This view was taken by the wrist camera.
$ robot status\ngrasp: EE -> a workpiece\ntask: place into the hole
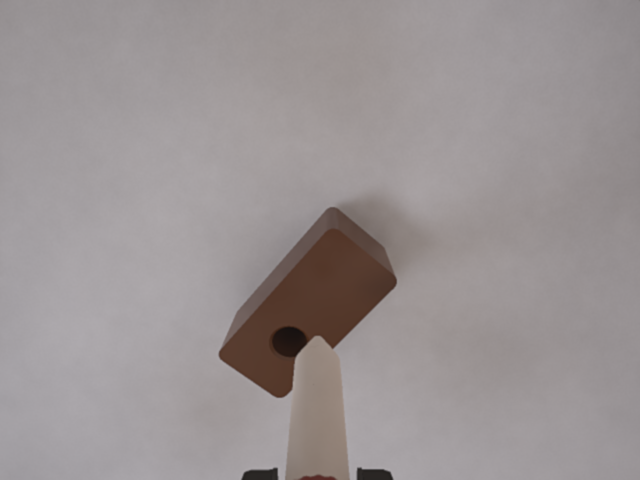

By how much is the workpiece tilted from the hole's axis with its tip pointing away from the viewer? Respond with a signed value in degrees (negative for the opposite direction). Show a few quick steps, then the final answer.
Tip at [317, 340]
30 mm back along its center line: [317, 420]
If it were straight, that would be at [313, 416]
The difference has a component of 3.5 px away from the viewer
At about 3.66 px/mm, that's 3.5 / 3.66 = 1.0 mm
Its back end leans asin(1.0 / 30) = 2° that way, so its tip points toward the viewer
Answer: -2
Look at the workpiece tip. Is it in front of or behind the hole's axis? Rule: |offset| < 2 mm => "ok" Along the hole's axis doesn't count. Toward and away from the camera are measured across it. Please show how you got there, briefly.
Tip at [317, 340], hole at [289, 343]
Gap along the axis ≈ 23.8 mm
Pushed straight in, it lands at [319, 301]
Its miss has a component of 45.0 px toward the viewer
Scale that way ≈ 2.48 px/mm
Offset = 45.0 / 2.48 = 18.1 mm
Answer: In front
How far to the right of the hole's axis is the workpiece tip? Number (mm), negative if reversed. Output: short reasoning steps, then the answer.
Tip at [317, 340], hole at [289, 343]
Gap along the axis ≈ 23.8 mm
Pushed straight in, it lands at [319, 301]
Its miss has a component of 25.1 px to the right
Scale that way ≈ 2.83 px/mm
Offset = 25.1 / 2.83 = 8.9 mm
Answer: 8.9
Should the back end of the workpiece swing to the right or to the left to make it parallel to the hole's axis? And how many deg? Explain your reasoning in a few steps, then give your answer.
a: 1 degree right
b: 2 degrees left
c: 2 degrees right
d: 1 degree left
Tip at [317, 340]
30 mm back along its center line: [317, 420]
If it were straight, that would be at [313, 416]
The difference has a component of 4.0 px to the right
At about 4.56 px/mm, that's 4.0 / 4.56 = 0.9 mm
Its back end leans asin(0.9 / 30) = 2° that way, so its tip points to the left
Answer: b
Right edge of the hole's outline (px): [307, 345]
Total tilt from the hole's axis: 3 degrees
